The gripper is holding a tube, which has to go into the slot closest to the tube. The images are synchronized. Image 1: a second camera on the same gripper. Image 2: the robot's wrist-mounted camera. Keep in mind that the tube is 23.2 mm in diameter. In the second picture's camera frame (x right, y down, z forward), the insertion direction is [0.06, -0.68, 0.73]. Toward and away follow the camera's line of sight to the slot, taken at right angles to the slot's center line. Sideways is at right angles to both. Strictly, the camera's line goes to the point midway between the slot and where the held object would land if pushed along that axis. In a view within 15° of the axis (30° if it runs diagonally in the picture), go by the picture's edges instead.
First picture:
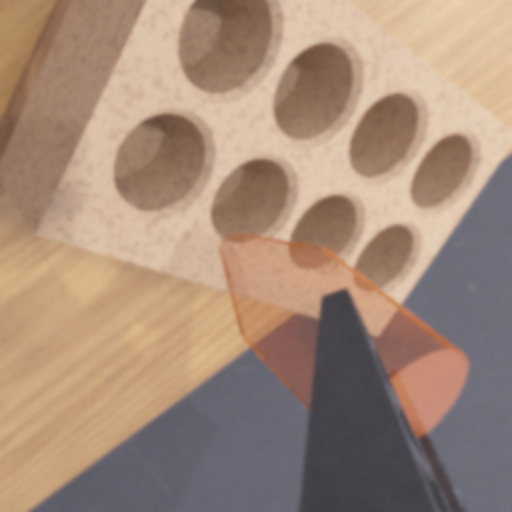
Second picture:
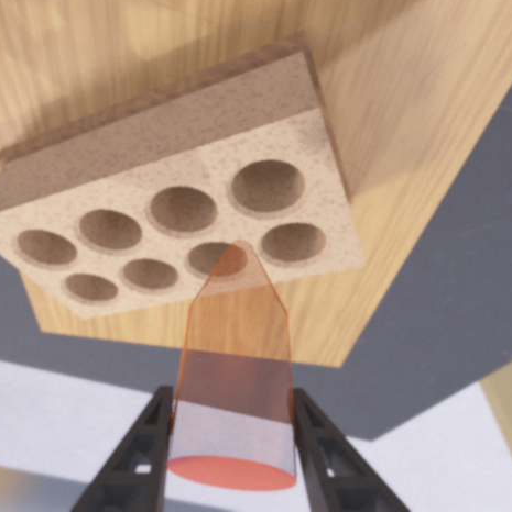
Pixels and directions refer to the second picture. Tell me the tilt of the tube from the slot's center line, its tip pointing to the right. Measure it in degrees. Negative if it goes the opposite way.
2.9

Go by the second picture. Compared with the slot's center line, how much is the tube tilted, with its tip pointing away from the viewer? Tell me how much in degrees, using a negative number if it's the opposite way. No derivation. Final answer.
1.3

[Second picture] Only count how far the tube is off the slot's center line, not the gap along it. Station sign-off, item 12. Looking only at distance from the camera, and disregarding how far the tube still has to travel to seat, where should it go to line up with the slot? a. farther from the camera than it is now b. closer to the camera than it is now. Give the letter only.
a

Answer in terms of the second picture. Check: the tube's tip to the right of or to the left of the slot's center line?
Left

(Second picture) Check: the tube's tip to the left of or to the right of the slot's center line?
Left
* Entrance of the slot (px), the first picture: x=164, y=166
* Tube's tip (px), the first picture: x=230, y=244
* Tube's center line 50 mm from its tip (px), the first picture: x=403, y=402
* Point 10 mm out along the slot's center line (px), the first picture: x=184, y=183
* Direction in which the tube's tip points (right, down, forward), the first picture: [-0.45, -0.54, 0.71]
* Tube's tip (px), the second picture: x=241, y=246
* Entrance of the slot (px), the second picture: x=268, y=191
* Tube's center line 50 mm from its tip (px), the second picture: x=230, y=465
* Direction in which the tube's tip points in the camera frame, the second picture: [0.11, -0.66, 0.74]
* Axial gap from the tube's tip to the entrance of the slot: 24 mm
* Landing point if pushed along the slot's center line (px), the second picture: x=239, y=185
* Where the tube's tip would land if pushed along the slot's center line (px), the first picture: x=176, y=198
